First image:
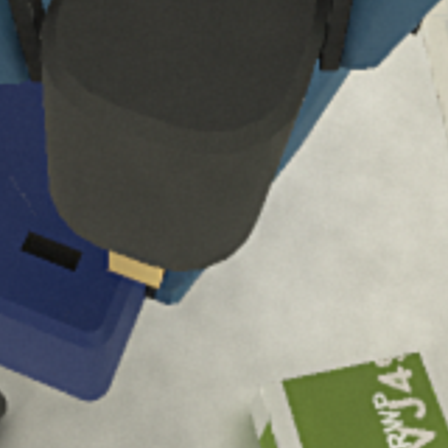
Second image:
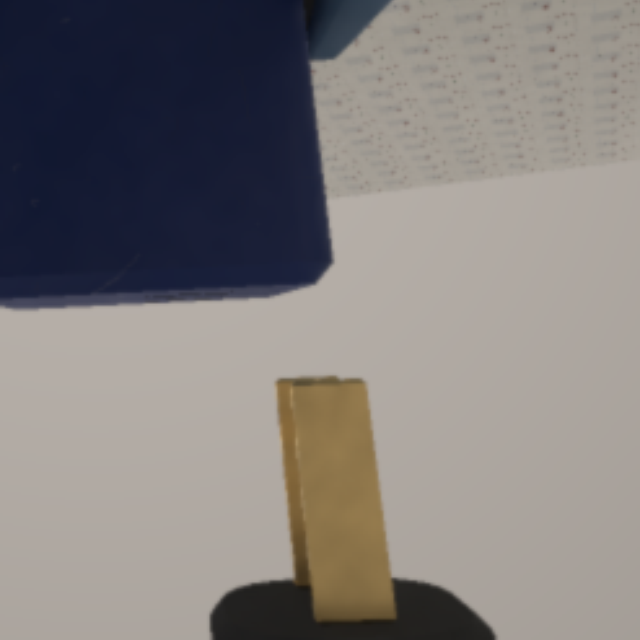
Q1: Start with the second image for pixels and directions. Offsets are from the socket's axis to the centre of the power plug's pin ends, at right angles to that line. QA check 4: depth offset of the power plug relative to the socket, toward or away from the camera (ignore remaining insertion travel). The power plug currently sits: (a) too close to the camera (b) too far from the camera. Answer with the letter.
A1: b
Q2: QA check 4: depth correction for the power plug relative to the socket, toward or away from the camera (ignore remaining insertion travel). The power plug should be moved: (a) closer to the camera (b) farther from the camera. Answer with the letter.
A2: a
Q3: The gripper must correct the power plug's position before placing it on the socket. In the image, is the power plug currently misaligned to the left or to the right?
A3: To the right
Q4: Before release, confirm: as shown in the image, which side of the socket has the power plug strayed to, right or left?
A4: Right
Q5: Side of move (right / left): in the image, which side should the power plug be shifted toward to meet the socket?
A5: Left
